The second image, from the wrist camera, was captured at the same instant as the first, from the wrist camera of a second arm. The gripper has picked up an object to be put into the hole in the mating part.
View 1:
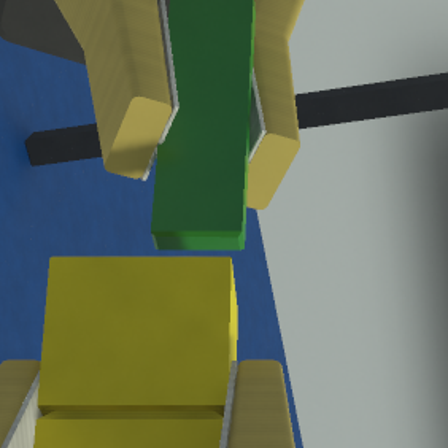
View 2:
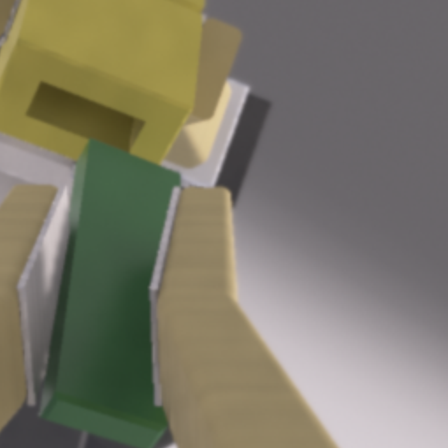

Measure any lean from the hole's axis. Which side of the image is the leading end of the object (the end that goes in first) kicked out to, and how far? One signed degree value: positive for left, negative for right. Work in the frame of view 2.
2°

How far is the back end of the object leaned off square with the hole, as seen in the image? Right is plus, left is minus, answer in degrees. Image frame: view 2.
2°

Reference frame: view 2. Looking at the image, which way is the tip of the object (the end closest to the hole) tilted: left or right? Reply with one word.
left

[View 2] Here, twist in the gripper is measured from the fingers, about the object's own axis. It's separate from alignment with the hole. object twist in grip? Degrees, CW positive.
+28°

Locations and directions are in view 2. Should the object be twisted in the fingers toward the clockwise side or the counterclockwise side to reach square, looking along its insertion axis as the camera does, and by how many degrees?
the counterclockwise side, 28 degrees

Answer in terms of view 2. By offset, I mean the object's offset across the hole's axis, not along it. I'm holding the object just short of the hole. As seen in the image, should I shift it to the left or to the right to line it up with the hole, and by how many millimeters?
To the left, 5.7 mm

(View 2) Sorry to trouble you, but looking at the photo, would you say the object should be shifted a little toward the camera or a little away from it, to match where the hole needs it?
toward

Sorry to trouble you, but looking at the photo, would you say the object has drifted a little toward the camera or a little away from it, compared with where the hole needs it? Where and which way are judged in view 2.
away

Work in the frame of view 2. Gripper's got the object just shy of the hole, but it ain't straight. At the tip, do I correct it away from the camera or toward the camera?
Toward
